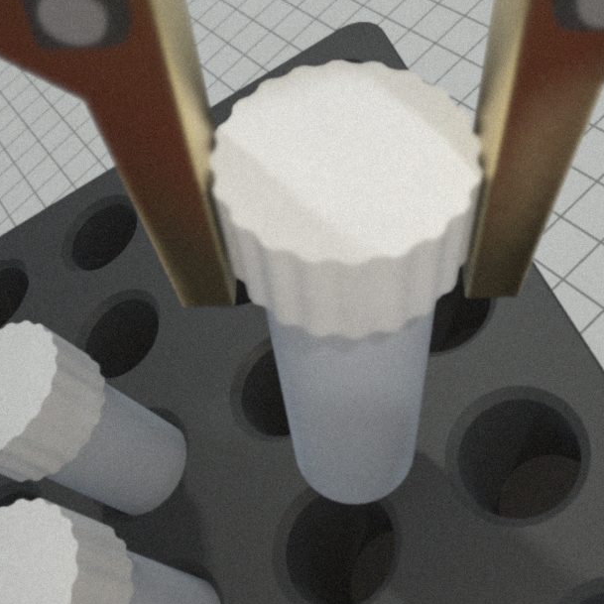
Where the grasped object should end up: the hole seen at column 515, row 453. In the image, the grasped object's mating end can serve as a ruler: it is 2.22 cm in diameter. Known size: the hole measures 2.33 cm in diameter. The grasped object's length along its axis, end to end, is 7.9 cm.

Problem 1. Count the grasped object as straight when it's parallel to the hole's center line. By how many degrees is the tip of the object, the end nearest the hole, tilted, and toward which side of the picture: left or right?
22° to the left
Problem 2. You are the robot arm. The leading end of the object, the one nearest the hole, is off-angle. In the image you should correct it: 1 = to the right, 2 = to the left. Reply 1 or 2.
1
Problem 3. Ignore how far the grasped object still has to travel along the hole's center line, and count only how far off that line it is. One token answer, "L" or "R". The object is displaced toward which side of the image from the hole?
L
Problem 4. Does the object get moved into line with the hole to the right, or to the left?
right
